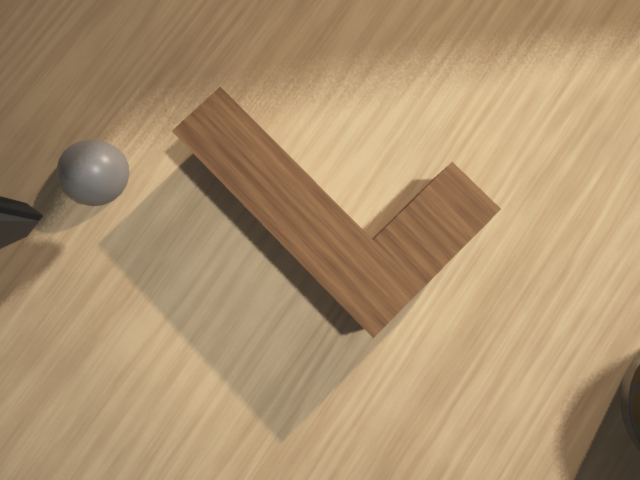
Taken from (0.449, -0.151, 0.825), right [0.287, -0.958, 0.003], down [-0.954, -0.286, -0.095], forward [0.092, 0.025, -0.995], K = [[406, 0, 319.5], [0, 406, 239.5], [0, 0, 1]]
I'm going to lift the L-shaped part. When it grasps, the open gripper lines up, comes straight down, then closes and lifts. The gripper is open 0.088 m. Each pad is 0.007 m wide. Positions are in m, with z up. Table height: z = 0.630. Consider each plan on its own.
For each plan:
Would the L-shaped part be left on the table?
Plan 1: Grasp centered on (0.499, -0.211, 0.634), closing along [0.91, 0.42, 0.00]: Yes
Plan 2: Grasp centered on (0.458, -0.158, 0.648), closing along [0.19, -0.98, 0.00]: Yes
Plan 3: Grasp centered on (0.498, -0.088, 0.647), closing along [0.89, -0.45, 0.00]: No
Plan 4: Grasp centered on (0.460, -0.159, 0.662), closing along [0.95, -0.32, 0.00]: Yes
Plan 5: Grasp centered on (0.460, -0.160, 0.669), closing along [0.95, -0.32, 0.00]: Yes
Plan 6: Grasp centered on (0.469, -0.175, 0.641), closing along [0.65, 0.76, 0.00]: No
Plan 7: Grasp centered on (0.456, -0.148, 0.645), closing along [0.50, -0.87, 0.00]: Yes
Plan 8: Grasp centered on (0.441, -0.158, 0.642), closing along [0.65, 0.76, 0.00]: Yes
